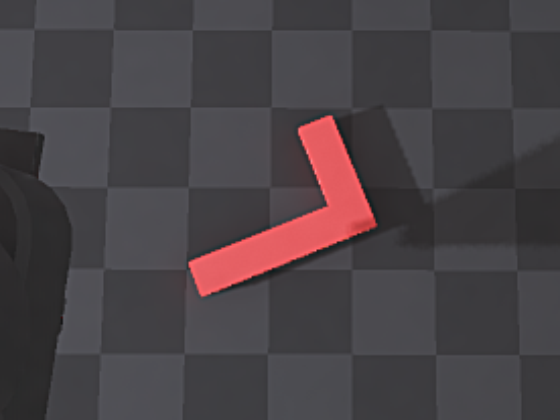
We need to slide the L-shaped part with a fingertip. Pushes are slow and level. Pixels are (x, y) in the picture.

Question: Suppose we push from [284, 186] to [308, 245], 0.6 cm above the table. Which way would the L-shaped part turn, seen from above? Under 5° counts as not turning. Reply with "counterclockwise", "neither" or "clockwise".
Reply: neither
